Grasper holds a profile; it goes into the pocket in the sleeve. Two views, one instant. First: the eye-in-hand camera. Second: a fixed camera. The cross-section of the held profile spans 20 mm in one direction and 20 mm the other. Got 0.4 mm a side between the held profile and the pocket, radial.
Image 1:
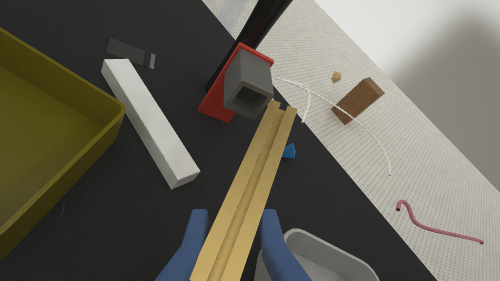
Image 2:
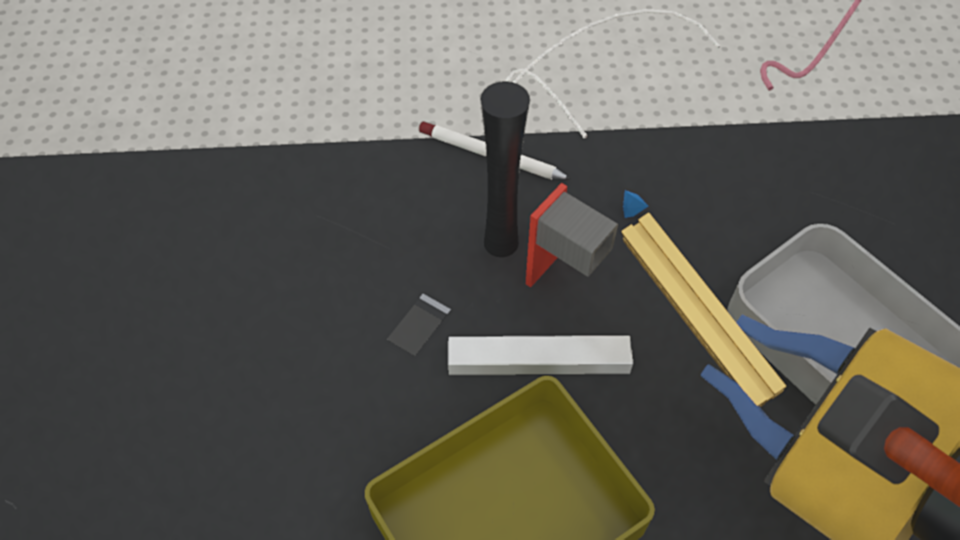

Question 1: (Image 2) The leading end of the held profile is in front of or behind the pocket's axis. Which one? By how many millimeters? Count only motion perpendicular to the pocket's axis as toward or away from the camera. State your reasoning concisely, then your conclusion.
Image 2: leading end at (636, 227), pocket at (602, 250)
Image 1: leading end at (280, 114), pocket at (248, 101)
Let g be the gap along the axis, d the offset away from image 2's camera, and s the offset downward in image 2
s ≈ -22.8 mm
In image 2 it looks 9.7 mm out along the axis: 0.97 g + 0.24 d + 0.01 s = 9.7
In image 1 it looks 10.6 mm out along the axis: 0.66 g + 0.75 d = 10.6
Solving: g = 8.6 mm, d = 6.6 mm
So: 6.6 mm behind
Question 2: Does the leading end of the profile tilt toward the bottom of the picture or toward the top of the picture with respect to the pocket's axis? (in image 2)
up
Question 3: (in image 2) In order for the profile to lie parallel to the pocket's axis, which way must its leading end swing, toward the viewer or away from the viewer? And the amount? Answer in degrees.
6° toward
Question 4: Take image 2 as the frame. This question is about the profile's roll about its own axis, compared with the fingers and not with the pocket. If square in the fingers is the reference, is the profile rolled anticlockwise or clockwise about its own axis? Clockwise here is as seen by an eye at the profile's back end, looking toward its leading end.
clockwise
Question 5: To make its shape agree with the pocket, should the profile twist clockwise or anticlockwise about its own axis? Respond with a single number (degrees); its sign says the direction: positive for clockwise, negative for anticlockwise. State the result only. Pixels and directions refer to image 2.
20
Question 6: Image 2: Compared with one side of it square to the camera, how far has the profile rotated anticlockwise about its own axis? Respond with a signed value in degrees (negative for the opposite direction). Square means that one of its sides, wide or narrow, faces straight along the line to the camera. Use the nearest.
-9
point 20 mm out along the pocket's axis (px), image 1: (249, 120)
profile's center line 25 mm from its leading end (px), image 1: (271, 136)
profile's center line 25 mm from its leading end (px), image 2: (660, 258)
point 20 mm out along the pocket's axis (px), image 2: (629, 267)
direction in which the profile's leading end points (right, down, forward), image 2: [-0.52, -0.77, 0.37]
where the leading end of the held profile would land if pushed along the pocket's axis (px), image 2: (624, 220)
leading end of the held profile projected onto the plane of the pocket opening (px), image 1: (279, 106)
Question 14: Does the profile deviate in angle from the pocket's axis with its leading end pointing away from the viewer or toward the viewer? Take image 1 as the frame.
away
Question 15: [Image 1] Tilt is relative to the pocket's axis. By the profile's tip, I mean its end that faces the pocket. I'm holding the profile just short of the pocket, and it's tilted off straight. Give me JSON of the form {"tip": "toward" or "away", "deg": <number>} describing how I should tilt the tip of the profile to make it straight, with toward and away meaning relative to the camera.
{"tip": "toward", "deg": 7}
